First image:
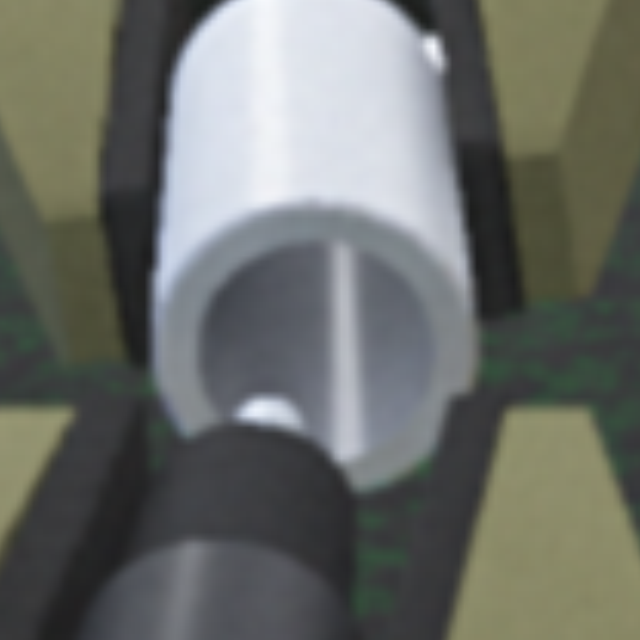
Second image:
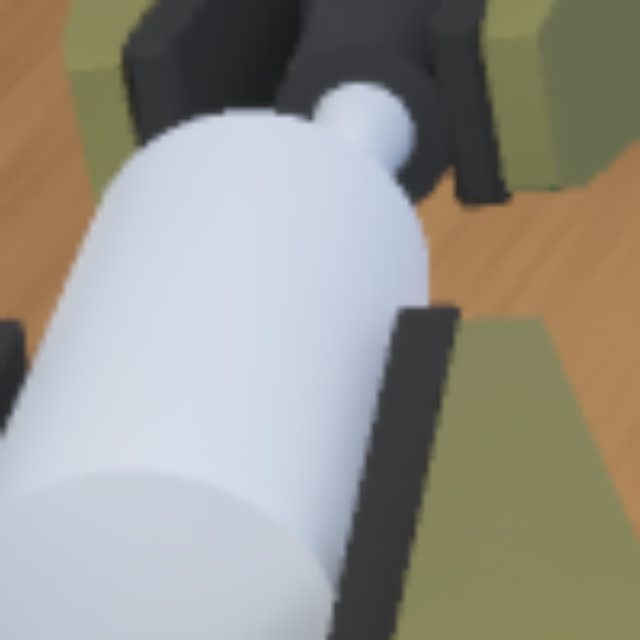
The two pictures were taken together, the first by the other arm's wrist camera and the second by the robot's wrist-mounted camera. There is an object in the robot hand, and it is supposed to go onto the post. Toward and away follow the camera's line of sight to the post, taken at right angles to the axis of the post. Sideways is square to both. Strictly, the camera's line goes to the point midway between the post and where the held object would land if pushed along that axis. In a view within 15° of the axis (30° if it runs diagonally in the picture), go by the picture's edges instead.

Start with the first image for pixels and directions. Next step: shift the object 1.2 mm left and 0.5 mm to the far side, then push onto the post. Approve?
Not yet. Tilt the object's rear end 4 degrees right, pivoting on its leading end. Then make that move, and guide it straight on.
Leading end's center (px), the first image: (316, 353)
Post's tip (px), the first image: (269, 429)
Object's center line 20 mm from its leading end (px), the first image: (311, 189)
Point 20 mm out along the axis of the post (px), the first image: (305, 246)
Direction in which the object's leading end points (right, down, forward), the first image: [0.14, 0.39, -0.91]
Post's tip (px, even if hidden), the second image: (328, 203)
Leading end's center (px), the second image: (260, 269)
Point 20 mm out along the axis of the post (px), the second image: (228, 414)
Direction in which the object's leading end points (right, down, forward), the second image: [-0.01, -0.41, 0.91]
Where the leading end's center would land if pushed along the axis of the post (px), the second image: (294, 200)
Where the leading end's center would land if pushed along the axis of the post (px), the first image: (304, 422)
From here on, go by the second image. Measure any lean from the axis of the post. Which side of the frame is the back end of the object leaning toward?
Right
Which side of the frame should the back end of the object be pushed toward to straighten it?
Left
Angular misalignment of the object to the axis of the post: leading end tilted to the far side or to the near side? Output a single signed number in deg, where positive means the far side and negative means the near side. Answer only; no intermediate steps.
2
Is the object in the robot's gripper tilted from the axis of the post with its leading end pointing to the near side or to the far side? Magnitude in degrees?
2 degrees to the far side
